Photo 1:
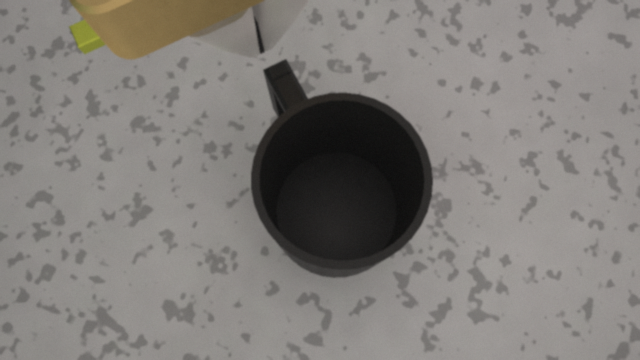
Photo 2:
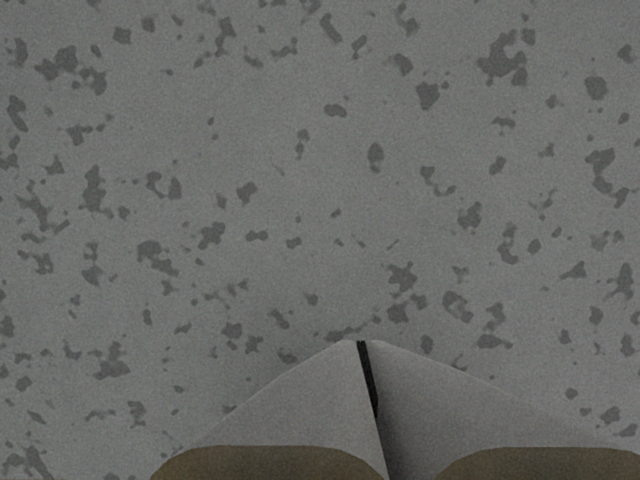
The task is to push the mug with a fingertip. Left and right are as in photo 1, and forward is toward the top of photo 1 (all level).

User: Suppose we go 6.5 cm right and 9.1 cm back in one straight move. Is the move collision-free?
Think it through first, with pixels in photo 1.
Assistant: Path of the gripper's tip: (260, 49) to (394, 227)
Height above the table: 4.9 cm to 4.9 cm
After 1.3 cm, a finger hits the mug at (267, 68).
Answer: No
